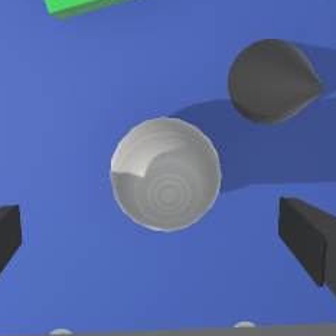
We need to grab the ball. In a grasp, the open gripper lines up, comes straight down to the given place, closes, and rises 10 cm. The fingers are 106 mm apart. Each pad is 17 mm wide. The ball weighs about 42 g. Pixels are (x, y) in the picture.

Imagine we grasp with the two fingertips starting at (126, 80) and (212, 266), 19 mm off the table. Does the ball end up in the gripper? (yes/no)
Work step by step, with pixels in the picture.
Way in: clear.
The fingers overlap it by 32 mm from their tips.
Width at the pads: 50 mm
Once gripped, the pads press on it head-on.
Weight: about 42 g
Center of mass: (165, 172), 1 mm horizontally from the middle of where it's gripped
The pads can hold that.
Answer: yes
